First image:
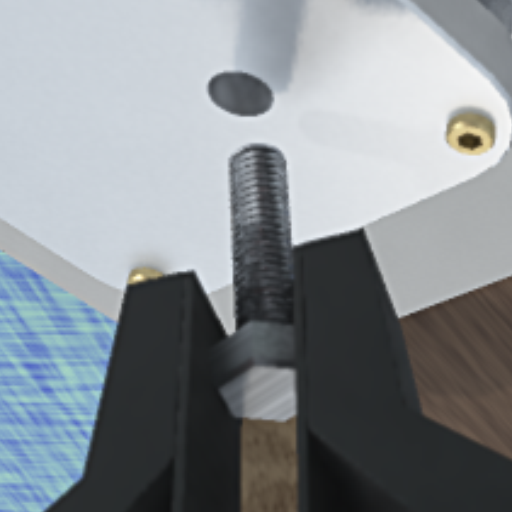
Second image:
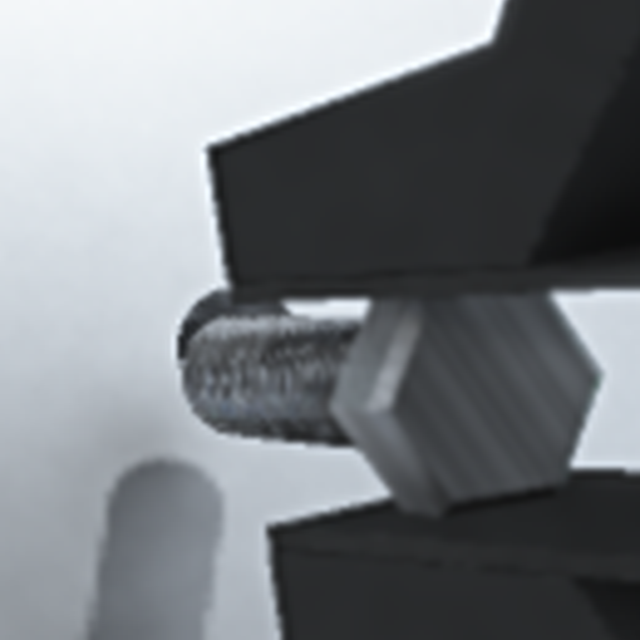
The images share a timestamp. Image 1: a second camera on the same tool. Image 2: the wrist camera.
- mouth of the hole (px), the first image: [240, 94]
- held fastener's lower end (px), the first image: [257, 161]
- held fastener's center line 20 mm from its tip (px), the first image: [268, 353]
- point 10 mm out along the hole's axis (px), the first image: [216, 185]
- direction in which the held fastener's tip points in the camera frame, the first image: [-0.09, -0.79, 0.61]
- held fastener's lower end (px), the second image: [235, 375]
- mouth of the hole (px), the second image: [242, 352]
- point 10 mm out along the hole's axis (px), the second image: [321, 296]
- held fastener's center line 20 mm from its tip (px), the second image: [446, 389]
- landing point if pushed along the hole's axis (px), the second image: [195, 402]
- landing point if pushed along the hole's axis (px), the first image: [269, 113]
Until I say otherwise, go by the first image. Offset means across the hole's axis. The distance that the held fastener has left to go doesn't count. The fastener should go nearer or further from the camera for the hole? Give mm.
Nearer, 1 mm.
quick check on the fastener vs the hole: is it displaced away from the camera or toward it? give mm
away from the camera, 1 mm
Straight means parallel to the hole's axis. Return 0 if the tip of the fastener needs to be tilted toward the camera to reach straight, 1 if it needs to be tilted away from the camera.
0
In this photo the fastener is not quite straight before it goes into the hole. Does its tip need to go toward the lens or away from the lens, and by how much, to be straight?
Toward the lens, 7.1°
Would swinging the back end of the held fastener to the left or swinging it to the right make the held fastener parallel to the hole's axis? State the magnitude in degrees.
left, 12.3 degrees
